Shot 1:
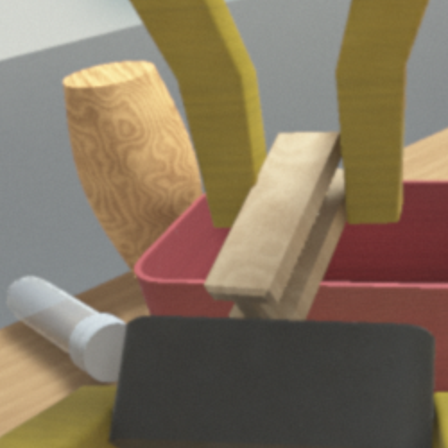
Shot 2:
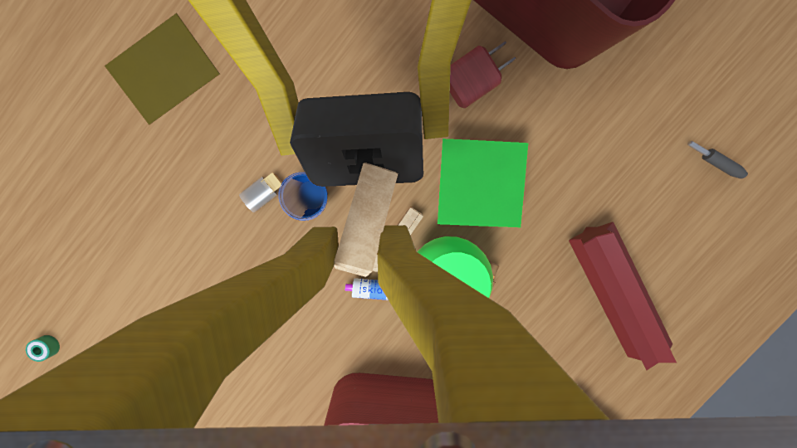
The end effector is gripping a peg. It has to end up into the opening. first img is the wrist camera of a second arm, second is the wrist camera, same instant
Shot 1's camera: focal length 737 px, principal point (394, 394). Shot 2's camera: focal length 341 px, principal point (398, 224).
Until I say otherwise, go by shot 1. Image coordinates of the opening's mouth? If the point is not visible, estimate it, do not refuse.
(282, 350)

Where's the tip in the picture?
(250, 314)

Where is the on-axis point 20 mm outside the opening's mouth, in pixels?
(293, 232)

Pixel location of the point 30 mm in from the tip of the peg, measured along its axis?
(314, 173)

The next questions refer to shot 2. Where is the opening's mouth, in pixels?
(364, 161)

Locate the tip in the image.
(378, 173)

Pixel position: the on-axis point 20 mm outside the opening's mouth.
(360, 210)

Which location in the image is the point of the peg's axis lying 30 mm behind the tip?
(355, 258)

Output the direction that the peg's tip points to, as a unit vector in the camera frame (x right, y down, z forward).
[0.23, -0.93, 0.28]

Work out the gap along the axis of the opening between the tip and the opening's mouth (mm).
5.7 mm

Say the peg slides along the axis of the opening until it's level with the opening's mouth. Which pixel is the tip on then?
(379, 160)

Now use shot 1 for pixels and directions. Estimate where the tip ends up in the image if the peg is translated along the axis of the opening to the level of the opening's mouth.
(247, 348)

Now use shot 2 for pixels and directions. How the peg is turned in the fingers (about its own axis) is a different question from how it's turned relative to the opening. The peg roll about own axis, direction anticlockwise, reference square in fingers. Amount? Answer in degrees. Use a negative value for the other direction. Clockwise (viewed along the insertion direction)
-12

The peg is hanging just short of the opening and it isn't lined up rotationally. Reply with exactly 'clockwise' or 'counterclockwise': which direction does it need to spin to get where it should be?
counterclockwise

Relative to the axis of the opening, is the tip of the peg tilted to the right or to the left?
Right

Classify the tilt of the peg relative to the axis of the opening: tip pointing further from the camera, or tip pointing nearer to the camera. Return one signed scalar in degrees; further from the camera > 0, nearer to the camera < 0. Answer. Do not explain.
-13

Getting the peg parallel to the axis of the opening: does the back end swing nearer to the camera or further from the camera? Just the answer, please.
Nearer

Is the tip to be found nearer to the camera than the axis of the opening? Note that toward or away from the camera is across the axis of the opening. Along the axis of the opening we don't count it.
Yes

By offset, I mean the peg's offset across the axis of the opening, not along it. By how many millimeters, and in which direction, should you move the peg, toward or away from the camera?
1.3 mm away from the camera
